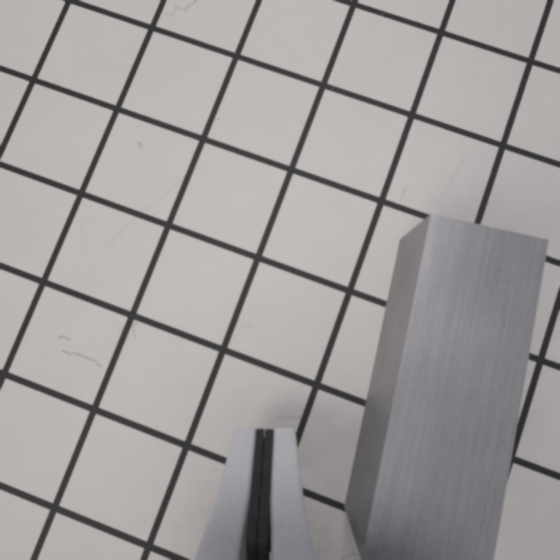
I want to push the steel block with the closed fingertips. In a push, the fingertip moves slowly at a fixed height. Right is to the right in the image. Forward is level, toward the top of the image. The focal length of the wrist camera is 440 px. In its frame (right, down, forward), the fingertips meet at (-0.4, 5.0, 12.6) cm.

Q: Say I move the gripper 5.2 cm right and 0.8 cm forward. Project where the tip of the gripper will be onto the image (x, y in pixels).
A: (448, 425)

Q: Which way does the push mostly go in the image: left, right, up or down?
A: right

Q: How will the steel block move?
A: It slides, and turns counterclockwise by about 40° (seen from above).

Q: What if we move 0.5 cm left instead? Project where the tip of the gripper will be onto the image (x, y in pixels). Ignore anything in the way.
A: (249, 453)

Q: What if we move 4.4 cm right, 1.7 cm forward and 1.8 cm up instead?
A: (439, 404)

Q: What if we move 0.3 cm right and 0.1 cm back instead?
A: (277, 456)
